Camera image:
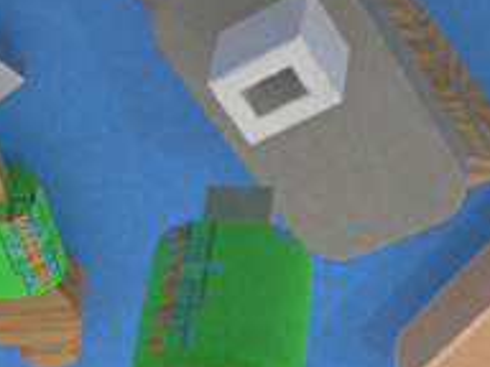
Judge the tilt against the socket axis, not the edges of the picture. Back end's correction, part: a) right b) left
b
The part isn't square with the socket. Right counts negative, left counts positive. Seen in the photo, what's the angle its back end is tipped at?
-2°
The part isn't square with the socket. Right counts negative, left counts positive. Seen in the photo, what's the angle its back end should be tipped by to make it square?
2°
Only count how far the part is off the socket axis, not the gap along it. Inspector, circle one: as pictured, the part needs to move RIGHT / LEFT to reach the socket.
Right
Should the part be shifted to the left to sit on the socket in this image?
No
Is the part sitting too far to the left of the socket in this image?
Yes
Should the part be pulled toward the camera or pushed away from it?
pushed
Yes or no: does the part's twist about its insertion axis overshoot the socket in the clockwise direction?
Yes
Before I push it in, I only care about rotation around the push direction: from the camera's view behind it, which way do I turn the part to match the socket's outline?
Counterclockwise
